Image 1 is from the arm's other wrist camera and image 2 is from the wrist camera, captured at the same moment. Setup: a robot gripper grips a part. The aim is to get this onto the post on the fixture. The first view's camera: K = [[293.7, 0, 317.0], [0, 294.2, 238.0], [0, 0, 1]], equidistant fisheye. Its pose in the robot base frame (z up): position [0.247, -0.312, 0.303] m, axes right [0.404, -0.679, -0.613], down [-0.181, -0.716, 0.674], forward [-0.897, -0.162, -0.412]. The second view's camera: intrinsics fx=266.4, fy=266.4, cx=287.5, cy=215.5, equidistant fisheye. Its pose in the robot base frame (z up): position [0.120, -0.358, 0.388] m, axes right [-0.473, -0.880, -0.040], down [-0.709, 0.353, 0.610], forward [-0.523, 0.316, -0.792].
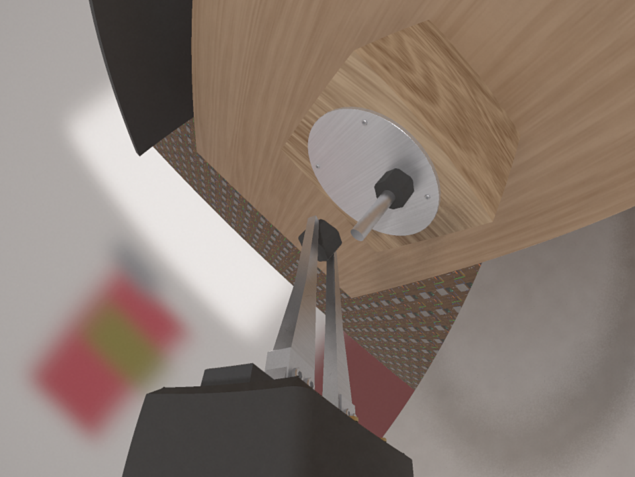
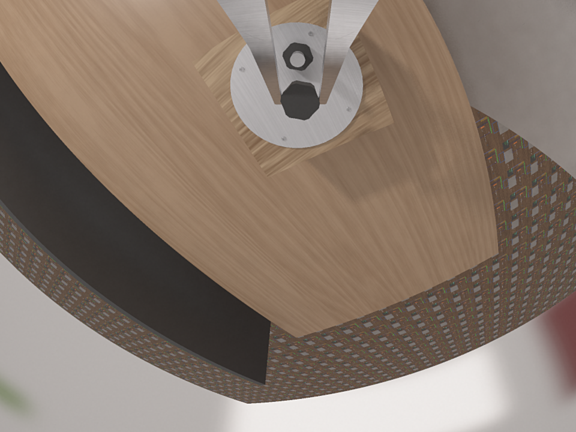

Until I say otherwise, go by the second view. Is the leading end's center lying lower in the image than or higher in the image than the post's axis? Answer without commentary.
Lower
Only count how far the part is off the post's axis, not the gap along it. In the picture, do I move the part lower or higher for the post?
Move it higher in the picture.
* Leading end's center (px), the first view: (327, 232)
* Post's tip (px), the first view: (357, 235)
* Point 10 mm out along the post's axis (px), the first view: (346, 247)
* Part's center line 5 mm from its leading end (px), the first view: (322, 238)
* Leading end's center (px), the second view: (300, 97)
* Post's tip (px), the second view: (297, 60)
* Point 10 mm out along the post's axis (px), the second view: (297, 61)
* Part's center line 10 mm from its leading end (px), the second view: (300, 100)
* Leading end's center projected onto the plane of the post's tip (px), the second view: (300, 96)
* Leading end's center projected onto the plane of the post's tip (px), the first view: (328, 231)
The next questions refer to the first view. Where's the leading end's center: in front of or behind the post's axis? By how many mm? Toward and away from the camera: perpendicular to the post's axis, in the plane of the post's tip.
Behind, 19.0 mm
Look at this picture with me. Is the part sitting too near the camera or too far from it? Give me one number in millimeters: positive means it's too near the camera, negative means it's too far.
-19.0 mm
